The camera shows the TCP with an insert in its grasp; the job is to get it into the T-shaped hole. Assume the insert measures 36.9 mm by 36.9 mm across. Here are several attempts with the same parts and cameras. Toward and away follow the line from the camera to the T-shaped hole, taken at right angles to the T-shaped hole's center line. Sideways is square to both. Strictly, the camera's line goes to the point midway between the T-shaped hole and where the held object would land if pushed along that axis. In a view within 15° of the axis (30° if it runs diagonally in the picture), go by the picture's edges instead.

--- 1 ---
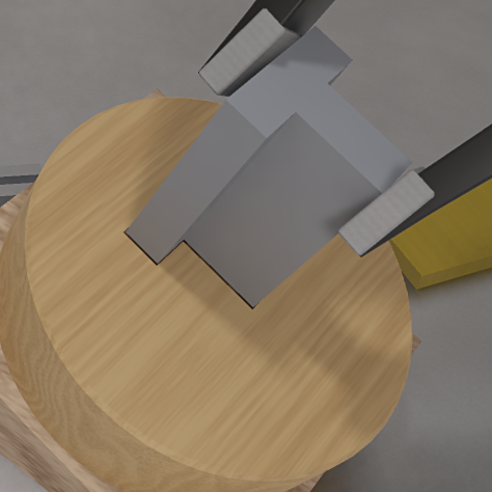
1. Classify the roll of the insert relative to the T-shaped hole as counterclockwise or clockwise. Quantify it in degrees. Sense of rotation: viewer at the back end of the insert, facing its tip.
0°
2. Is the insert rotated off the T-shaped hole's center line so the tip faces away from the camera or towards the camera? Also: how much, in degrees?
0°
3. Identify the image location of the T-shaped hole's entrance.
(215, 244)
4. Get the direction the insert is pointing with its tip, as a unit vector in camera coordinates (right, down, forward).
[-0.31, 0.45, 0.83]

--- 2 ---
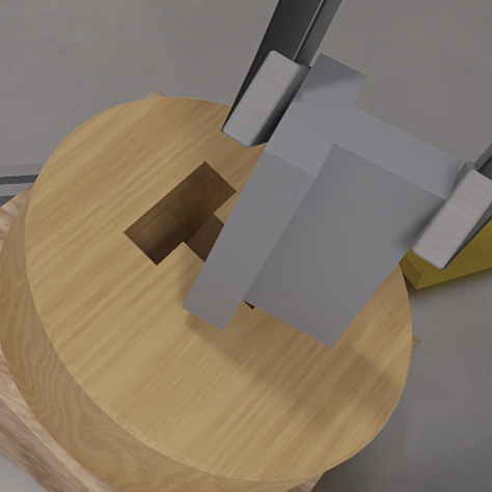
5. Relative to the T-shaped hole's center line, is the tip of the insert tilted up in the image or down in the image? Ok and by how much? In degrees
Down, 10°
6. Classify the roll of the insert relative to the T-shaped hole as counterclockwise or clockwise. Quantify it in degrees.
Counterclockwise, 12°
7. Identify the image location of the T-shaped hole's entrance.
(215, 244)
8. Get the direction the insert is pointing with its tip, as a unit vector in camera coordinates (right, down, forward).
[-0.19, 0.59, 0.79]

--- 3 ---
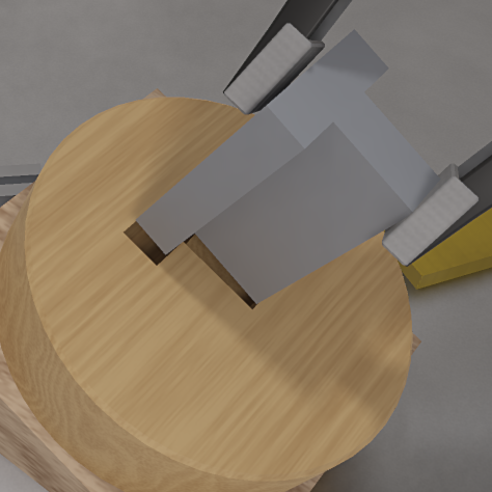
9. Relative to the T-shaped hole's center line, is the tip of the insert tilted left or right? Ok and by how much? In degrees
Left, 7°
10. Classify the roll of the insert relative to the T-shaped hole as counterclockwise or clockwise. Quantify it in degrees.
0°
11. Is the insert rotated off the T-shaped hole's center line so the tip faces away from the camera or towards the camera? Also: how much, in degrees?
0°
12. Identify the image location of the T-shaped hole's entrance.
(215, 244)
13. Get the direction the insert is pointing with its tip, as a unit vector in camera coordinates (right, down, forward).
[-0.40, 0.37, 0.84]

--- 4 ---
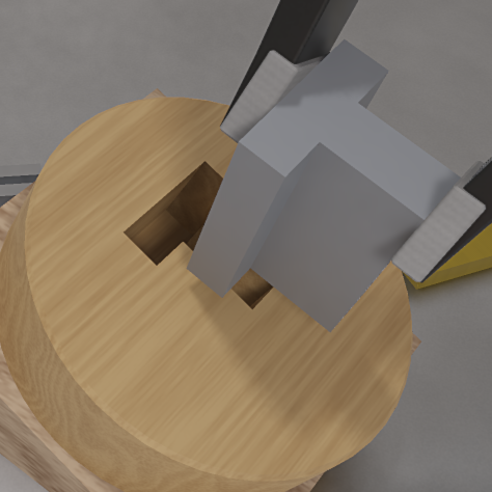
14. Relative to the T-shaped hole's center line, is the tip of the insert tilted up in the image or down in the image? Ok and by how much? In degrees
Down, 9°
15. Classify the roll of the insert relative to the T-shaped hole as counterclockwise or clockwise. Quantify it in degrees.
0°
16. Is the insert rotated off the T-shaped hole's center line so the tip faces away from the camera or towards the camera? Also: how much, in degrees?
Away, 11°
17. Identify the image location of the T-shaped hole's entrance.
(215, 244)
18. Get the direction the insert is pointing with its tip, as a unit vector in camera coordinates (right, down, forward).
[-0.07, 0.45, 0.89]

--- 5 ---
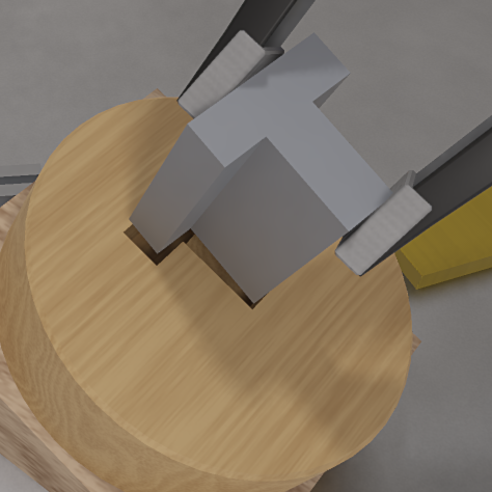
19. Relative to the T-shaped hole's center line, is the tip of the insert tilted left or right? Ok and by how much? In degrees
0°
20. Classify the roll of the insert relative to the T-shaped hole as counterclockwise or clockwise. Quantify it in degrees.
Clockwise, 6°
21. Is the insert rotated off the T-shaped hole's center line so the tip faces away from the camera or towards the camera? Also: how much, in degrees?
Away, 15°
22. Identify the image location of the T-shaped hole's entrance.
(215, 244)
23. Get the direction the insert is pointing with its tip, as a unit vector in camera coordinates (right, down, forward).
[-0.15, 0.30, 0.94]

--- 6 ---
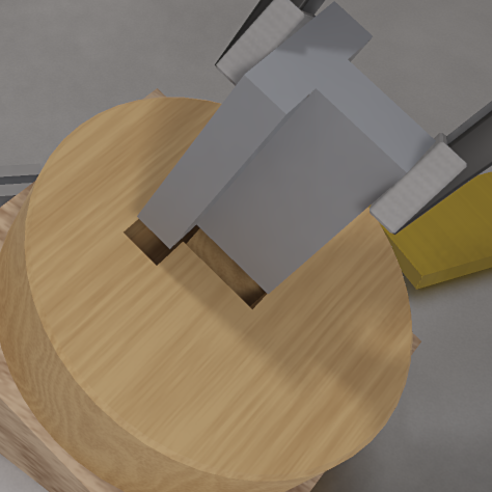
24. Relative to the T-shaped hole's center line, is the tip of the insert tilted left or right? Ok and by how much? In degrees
0°
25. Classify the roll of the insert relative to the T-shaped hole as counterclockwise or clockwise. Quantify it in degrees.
0°
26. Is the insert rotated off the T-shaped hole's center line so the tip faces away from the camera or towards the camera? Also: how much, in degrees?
0°
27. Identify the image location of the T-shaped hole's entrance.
(215, 244)
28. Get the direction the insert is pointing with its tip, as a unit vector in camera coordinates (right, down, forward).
[-0.32, 0.46, 0.83]

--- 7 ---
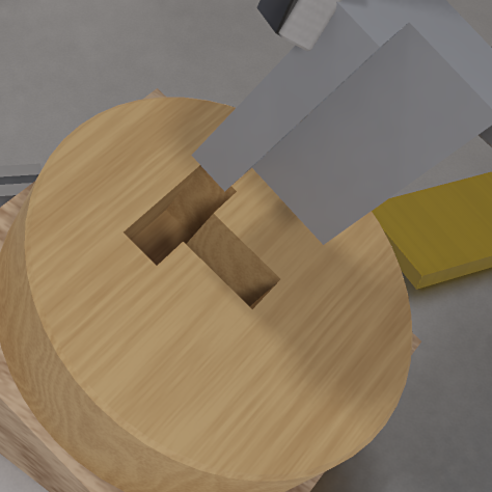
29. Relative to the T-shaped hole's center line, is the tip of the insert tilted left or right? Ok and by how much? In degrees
Left, 4°
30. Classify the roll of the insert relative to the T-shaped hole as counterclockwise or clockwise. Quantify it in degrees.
Clockwise, 1°
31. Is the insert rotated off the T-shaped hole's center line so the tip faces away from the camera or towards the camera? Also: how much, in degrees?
0°
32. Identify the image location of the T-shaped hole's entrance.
(215, 244)
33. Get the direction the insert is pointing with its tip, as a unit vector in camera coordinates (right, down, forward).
[-0.36, 0.41, 0.84]

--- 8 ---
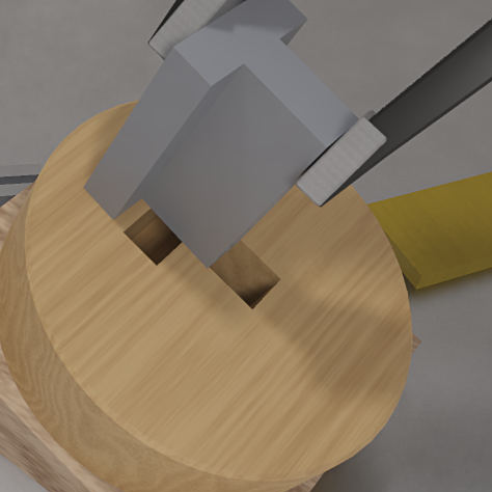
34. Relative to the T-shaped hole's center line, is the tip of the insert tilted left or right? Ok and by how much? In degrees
0°
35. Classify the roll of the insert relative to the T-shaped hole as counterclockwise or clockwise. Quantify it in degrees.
Clockwise, 3°
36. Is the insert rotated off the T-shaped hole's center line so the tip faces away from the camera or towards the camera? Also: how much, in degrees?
0°
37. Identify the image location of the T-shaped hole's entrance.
(215, 244)
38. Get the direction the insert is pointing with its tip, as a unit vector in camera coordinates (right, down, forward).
[-0.32, 0.45, 0.83]
